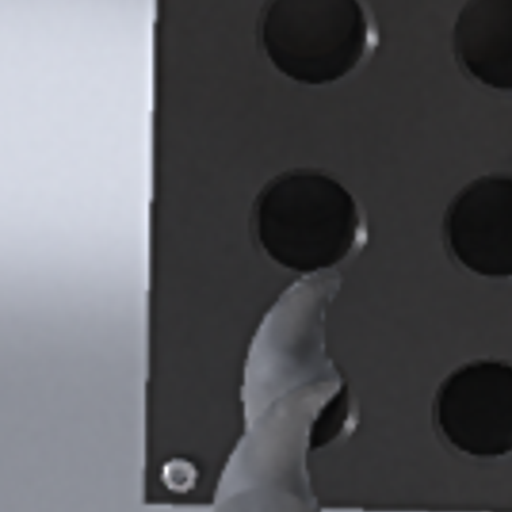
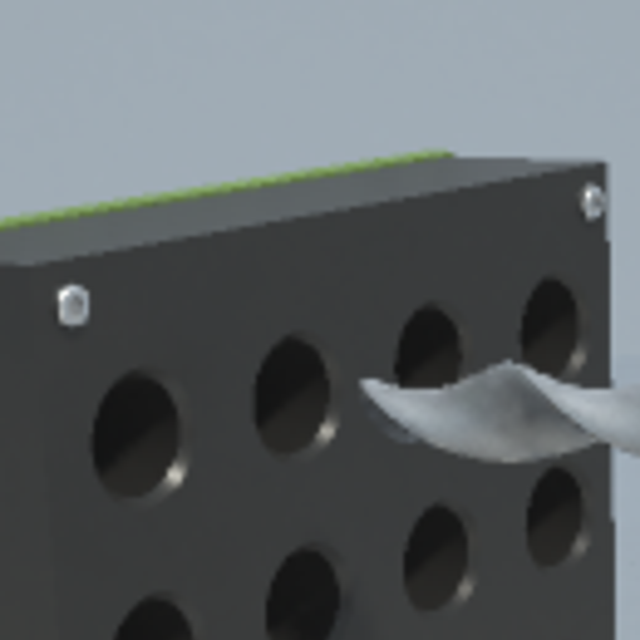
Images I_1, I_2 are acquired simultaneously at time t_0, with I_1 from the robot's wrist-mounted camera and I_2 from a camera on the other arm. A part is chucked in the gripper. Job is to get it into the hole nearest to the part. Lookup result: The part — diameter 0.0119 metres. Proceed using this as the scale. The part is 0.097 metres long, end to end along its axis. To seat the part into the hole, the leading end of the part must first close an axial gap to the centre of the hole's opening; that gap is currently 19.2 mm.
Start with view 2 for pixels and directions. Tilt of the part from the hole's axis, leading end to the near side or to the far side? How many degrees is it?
far side, 8 degrees

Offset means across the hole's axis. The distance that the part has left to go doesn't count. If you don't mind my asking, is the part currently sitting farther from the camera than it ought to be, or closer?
closer

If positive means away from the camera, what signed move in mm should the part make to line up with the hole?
+5 mm

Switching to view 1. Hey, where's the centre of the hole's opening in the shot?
[308, 225]

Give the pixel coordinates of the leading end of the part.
[306, 297]

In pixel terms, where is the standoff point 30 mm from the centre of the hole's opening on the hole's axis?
[318, 292]

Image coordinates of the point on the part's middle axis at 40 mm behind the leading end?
[280, 459]

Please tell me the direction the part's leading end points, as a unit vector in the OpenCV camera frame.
[0.11, -0.26, 0.96]

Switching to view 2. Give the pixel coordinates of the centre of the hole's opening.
[298, 397]

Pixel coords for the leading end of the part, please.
[388, 411]

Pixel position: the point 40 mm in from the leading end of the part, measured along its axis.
[628, 412]

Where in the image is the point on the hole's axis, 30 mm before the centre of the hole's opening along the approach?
[478, 419]

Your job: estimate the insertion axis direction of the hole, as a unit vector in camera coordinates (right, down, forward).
[-0.76, -0.14, 0.64]

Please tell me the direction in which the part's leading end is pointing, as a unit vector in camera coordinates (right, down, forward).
[-0.67, -0.06, 0.74]

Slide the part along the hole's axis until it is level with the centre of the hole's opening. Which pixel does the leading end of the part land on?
[275, 397]

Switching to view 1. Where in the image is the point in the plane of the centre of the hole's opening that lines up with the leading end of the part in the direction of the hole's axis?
[301, 254]
